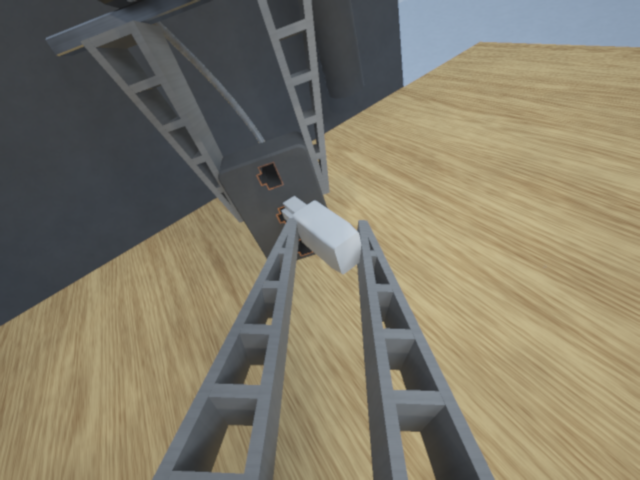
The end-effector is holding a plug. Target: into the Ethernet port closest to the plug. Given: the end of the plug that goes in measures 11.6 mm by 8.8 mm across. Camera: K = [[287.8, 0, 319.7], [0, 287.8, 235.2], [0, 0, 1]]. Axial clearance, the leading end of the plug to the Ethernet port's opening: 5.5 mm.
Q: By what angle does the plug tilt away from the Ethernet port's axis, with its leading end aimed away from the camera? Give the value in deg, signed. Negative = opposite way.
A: 5
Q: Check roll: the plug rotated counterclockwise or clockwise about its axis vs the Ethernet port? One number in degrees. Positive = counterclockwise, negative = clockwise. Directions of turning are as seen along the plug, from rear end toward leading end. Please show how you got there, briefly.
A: Across its leading end, its midline runs from [284, 213] to [299, 204]
Matched to the Ethernet port, that would run from [284, 213] to [299, 203]
So it's rolled about 2° clockwise
So: -2
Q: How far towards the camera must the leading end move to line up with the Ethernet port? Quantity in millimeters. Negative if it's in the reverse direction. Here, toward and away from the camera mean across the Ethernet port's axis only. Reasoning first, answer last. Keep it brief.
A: Leading end at [292, 208], Ethernet port at [289, 215]
Gap along the axis ≈ 5.5 mm
Pushed straight in, it lands at [291, 202]
Its miss has a component of 12.4 px towards the camera
Scale that way ≈ 1.61 px/mm
Offset = 12.4 / 1.61 = 7.7 mm
So: -7.7
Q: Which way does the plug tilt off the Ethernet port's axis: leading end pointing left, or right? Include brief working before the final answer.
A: Leading end at [292, 208]
30 mm back along its center line: [327, 236]
If it were straight, that would be at [298, 250]
The difference has a component of 31.3 px right
At about 2.41 px/mm, that's 31.3 / 2.41 = 13.0 mm
Its rear end leans asin(13.0 / 30) = 26° that way, so its leading end points left
So: Left
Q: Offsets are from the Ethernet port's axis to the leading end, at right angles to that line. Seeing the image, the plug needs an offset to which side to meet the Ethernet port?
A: The left
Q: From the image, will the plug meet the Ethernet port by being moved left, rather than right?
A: Yes
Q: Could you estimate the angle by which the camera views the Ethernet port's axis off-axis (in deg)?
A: 36
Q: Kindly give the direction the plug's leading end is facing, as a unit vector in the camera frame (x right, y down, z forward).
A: [-0.57, -0.45, 0.69]
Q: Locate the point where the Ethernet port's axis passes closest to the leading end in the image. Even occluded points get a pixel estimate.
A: [290, 221]
